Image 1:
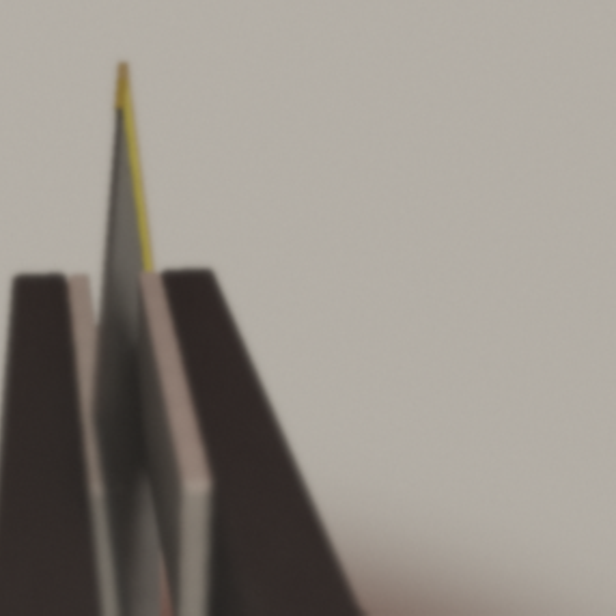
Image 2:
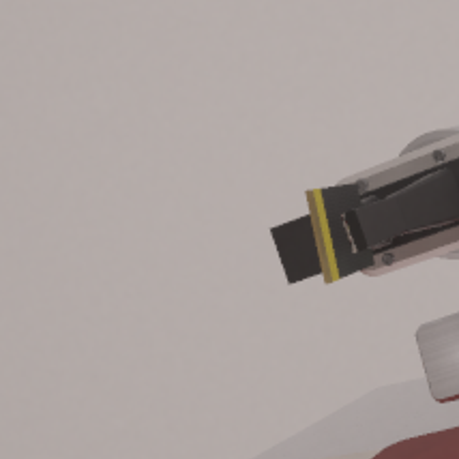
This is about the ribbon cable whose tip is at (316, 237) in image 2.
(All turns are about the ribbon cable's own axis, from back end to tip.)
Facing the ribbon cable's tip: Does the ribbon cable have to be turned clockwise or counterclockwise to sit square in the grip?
Counterclockwise
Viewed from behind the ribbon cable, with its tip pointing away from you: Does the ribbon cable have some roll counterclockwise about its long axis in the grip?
Yes
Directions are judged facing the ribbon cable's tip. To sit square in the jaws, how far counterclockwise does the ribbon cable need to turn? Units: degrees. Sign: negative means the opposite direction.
7
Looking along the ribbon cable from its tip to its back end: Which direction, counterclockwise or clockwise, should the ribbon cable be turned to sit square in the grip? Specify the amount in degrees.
Counterclockwise, 7°
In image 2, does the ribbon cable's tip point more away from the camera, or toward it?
Toward
